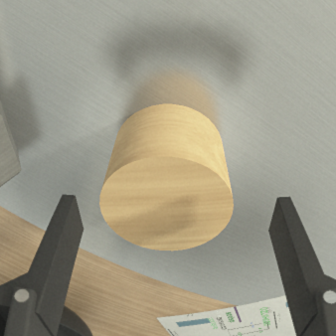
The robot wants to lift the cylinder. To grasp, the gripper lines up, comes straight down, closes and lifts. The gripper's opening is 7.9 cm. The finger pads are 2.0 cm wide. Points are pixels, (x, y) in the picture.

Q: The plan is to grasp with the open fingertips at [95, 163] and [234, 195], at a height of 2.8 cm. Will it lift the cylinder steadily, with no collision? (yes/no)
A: yes
